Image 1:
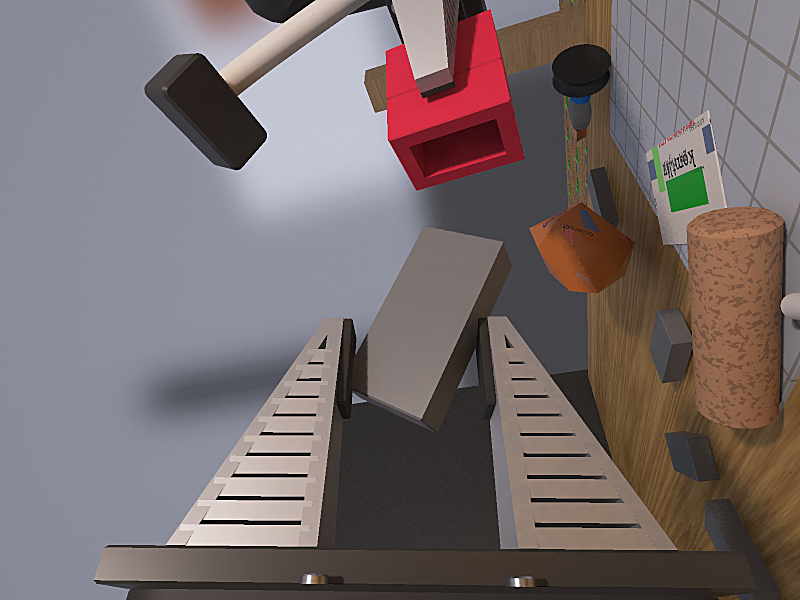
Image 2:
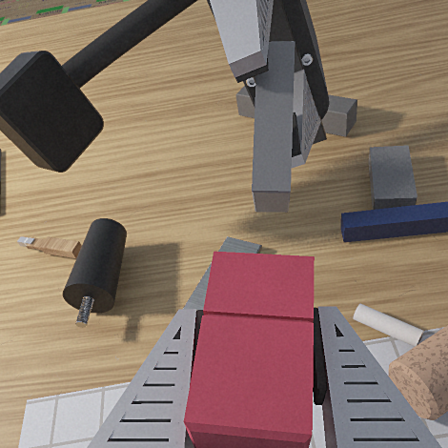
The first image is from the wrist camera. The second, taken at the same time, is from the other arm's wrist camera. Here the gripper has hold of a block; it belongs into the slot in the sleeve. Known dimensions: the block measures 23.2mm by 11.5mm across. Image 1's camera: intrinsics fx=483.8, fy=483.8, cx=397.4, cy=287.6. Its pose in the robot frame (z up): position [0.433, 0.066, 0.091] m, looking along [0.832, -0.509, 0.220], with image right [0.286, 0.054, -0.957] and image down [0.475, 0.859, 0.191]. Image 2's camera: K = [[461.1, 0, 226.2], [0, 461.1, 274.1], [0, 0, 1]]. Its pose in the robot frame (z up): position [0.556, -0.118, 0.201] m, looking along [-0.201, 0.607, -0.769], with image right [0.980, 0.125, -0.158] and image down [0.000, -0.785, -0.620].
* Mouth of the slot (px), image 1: (458, 150)
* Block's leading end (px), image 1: (468, 244)
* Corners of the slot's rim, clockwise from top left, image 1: (408, 146), (496, 118), (506, 154), (425, 178)
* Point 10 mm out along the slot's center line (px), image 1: (461, 175)
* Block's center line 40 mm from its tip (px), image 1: (402, 378)
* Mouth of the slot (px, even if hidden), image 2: (263, 294)
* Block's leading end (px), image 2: (271, 203)
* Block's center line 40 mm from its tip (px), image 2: (275, 85)
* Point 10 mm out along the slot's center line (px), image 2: (266, 265)
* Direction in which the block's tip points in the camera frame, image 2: [-0.04, 0.99, -0.12]
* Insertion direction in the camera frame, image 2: [-0.12, 0.80, -0.58]
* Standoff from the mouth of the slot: 35 mm
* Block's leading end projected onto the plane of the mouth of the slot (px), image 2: (263, 293)
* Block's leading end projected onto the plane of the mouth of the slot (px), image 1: (456, 150)

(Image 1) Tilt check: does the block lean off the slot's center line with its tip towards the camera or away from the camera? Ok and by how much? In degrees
Towards, 4°

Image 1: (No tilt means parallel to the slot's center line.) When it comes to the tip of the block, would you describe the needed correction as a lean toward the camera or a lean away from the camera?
Away

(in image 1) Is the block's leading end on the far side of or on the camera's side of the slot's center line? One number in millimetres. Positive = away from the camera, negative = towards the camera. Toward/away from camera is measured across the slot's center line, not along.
0

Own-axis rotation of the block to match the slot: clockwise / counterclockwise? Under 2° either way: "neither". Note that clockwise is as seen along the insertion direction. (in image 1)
neither

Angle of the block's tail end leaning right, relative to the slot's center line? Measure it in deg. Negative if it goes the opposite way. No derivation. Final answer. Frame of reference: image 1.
-29

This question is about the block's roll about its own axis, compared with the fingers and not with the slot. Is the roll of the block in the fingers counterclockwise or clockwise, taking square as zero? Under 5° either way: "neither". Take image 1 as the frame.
Counterclockwise

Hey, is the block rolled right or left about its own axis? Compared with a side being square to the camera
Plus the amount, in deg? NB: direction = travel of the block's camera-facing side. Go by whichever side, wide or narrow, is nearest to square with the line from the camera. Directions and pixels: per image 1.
Left, 28°

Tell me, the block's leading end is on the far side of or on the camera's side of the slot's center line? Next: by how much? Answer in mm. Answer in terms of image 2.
0 mm
